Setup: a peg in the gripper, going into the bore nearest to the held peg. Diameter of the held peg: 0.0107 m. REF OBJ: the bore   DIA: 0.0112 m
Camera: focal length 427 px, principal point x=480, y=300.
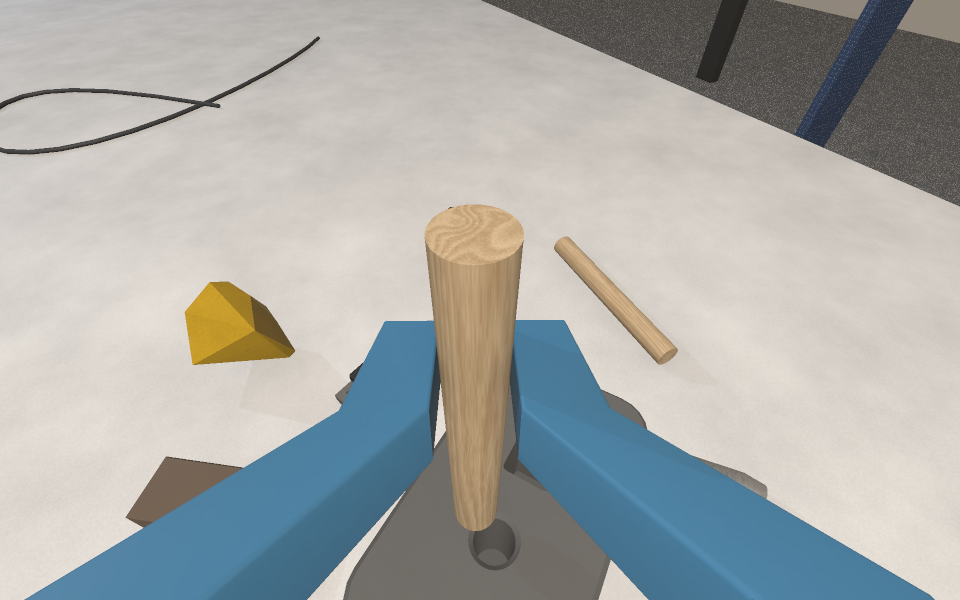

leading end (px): x=475, y=507
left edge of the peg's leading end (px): x=454, y=506
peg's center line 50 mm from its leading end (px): x=475, y=406
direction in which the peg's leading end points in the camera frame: [-0.01, 0.69, 0.72]
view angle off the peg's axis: 18°

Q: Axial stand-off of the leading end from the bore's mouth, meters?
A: Unclear from nearly end-on: roughly 0.0010 to 0.0150 m. A side view would settle it.
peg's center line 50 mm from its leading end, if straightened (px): x=475, y=406
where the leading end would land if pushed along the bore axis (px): x=475, y=518

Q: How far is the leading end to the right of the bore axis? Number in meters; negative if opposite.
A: -0.0052

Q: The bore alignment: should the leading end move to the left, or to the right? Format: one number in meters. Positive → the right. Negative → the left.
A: 0.0052

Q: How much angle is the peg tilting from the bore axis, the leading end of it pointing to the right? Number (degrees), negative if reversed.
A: 0

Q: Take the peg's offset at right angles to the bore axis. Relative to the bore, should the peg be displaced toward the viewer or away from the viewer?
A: Toward the viewer
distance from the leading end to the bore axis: 0.0071 m
